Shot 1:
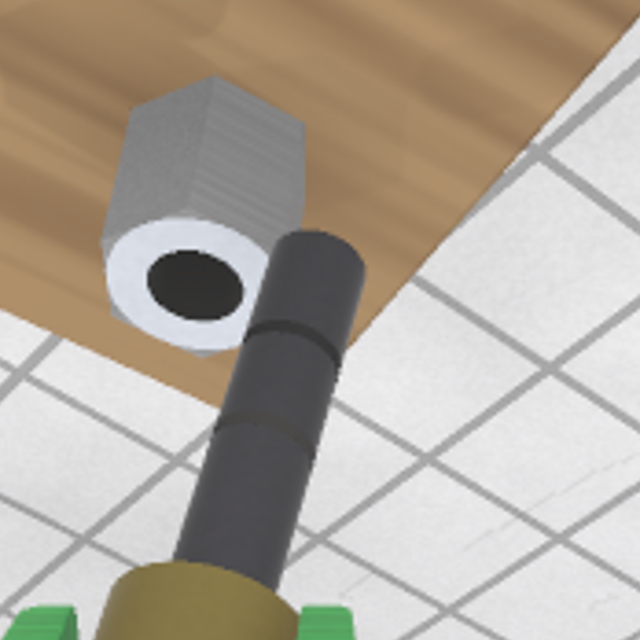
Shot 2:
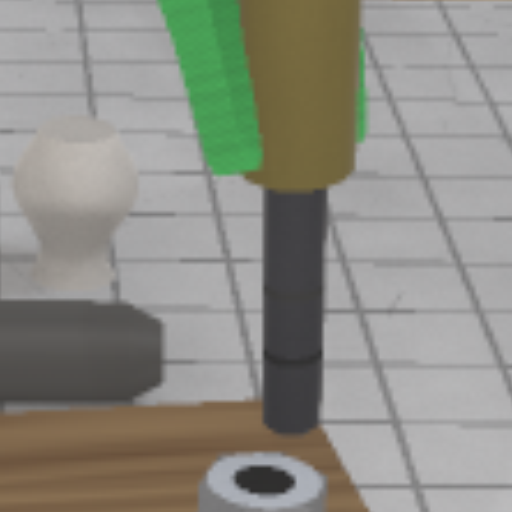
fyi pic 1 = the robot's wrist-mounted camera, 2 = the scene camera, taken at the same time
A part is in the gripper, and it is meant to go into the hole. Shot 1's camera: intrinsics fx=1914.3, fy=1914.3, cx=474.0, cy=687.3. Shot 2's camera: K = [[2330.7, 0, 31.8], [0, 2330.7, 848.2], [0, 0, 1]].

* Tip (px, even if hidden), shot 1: [321, 256]
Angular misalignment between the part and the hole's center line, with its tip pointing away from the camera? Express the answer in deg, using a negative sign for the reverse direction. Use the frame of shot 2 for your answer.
5.2
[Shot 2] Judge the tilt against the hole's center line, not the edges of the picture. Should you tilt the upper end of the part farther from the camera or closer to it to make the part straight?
farther
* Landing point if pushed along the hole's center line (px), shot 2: [290, 439]
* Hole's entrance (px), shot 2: [264, 480]
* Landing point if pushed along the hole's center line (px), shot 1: [324, 239]
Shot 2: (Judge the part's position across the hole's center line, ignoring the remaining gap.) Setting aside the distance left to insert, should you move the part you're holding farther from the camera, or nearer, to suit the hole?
Nearer
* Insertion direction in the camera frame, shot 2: [-0.02, 0.80, 0.61]
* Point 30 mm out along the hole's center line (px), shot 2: [289, 205]
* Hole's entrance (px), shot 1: [195, 286]
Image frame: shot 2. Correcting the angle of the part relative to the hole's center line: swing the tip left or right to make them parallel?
Left
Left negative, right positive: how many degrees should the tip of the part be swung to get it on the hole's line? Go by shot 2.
-4.0°
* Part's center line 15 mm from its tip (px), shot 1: [269, 428]
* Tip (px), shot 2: [291, 425]
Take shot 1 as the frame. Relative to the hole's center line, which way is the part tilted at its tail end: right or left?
Left
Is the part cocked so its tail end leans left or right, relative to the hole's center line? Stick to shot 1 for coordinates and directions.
Left
